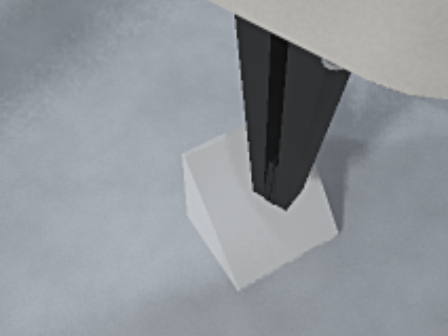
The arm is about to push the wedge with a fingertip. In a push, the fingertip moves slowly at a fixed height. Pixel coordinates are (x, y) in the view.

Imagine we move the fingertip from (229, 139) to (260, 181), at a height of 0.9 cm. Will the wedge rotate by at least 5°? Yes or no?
Yes
